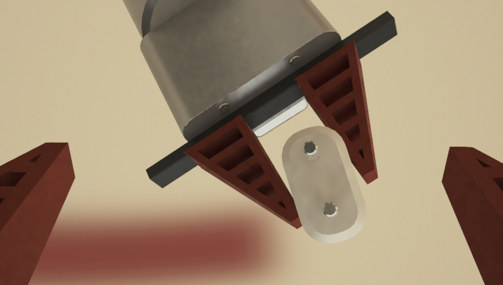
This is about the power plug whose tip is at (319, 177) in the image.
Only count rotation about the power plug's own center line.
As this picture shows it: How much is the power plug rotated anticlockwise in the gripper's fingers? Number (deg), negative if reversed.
-15
